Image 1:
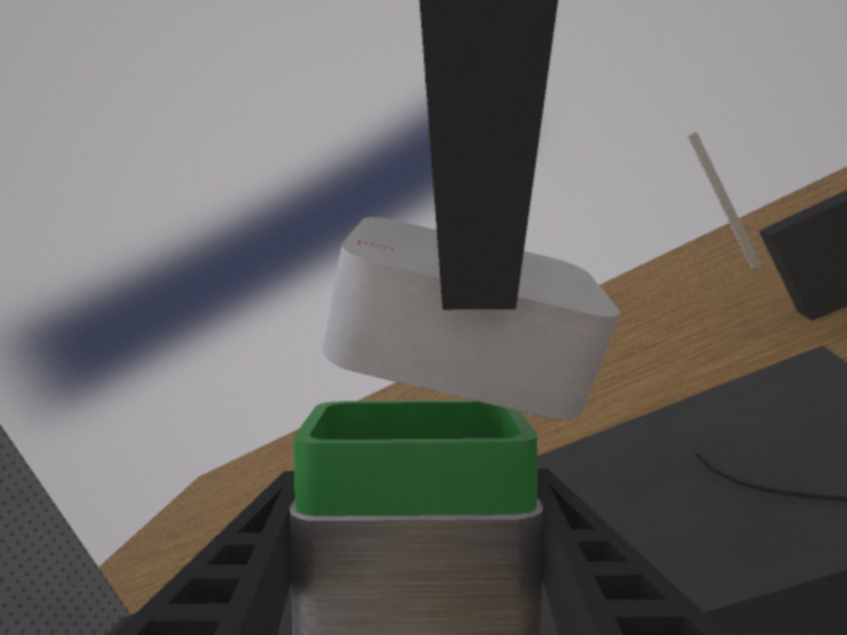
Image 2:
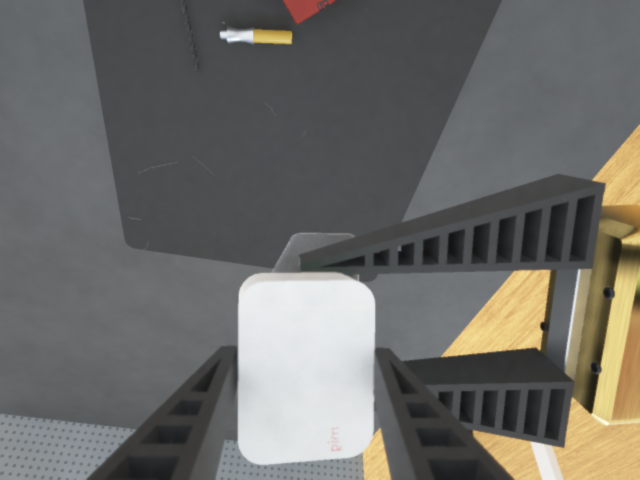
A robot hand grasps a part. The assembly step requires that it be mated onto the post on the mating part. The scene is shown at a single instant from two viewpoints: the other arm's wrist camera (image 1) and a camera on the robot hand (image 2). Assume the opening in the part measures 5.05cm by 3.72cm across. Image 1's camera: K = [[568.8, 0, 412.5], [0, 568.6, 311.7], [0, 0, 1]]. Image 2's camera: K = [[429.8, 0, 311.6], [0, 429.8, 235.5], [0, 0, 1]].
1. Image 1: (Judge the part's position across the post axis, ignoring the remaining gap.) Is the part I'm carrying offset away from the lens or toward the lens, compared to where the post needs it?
It's offset away from the lens.
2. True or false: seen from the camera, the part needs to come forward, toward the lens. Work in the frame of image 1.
True
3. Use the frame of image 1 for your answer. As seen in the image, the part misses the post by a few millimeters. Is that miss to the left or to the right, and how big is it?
To the right, 9 mm
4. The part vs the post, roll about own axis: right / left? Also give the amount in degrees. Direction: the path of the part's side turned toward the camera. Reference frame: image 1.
Left, 2 degrees
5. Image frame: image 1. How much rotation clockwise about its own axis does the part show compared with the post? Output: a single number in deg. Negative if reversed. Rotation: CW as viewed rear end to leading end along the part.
2
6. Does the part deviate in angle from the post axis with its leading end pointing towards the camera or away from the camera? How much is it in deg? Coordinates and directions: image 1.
Away, 16 degrees
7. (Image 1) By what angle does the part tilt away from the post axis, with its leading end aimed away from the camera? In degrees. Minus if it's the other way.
16
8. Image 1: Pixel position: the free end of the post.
[415, 418]
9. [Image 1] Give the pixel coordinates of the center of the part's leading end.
[452, 352]
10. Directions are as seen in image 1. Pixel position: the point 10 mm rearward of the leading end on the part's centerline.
[463, 312]
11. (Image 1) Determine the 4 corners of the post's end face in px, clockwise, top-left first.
[319, 401], [511, 399], [543, 441], [288, 443]
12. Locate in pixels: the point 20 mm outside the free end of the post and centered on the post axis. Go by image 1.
[414, 330]
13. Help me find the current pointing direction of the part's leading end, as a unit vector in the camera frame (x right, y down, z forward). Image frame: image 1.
[-0.22, 0.91, 0.34]
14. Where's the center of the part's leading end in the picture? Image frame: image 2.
[298, 350]
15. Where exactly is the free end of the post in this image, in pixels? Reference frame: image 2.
[307, 350]
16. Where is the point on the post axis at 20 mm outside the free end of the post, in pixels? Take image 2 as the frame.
[300, 380]
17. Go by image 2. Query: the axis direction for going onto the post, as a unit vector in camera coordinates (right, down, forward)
[0.11, -0.27, 0.96]
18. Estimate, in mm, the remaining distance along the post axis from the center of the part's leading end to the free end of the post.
15 mm
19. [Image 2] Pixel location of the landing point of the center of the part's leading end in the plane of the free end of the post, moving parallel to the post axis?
[303, 330]
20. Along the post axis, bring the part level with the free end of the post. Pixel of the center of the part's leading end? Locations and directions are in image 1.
[453, 416]
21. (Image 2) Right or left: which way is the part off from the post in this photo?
It's off to the left.
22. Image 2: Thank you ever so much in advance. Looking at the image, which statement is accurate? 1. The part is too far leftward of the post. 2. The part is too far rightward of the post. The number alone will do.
1
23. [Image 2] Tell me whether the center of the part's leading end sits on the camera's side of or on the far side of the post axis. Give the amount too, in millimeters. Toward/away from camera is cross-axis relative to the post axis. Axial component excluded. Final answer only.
Camera's side, 8 mm
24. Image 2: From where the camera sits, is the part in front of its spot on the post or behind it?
in front
